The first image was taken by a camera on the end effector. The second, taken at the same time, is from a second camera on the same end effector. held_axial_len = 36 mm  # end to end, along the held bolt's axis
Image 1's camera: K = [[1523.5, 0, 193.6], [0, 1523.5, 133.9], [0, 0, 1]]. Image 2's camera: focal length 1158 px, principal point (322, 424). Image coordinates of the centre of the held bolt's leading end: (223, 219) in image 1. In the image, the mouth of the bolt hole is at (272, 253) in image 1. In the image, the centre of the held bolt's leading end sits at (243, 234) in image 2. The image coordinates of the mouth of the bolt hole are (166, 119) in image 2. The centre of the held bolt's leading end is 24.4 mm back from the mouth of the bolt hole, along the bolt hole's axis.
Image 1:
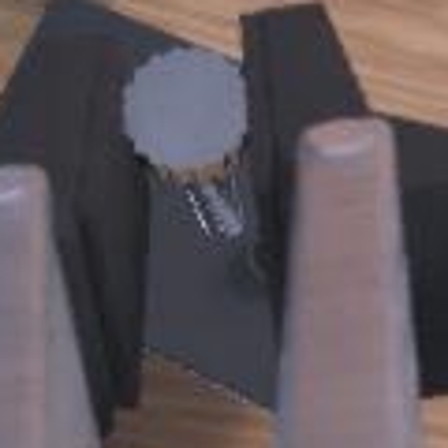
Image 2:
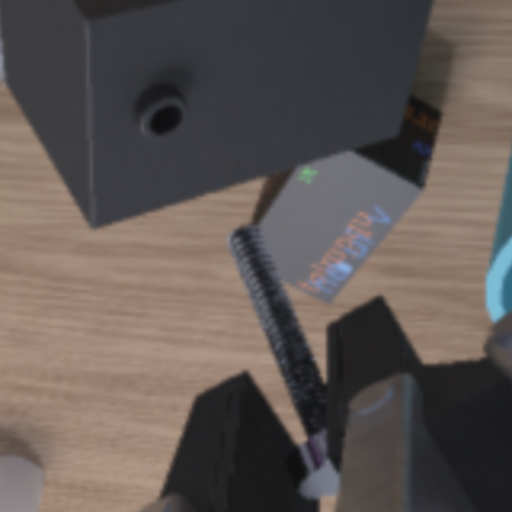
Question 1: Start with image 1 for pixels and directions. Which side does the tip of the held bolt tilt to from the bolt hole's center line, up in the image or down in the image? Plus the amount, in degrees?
2° down
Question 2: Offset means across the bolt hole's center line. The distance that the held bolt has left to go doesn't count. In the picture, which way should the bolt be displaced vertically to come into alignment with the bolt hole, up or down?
Up
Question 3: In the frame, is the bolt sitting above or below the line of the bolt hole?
Below
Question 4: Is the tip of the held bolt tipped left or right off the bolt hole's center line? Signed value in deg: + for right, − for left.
-10
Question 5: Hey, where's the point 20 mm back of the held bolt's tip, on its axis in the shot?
(205, 164)
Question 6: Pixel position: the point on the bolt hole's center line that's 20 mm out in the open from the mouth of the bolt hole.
(233, 216)
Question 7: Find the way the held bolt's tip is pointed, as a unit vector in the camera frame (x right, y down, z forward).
[0.11, 0.33, 0.94]
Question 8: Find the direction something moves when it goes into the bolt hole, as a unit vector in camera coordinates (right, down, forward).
[0.27, 0.29, 0.92]
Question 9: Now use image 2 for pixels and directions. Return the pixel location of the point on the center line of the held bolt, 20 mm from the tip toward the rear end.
(295, 361)
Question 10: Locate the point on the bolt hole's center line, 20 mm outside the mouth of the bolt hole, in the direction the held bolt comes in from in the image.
(230, 217)
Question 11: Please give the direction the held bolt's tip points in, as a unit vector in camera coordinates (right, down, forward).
[-0.36, -0.86, 0.37]
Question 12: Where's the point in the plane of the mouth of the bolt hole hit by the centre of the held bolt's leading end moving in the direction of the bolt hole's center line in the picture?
(162, 113)
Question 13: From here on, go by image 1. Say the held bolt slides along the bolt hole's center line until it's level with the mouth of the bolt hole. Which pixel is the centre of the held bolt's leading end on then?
(271, 264)
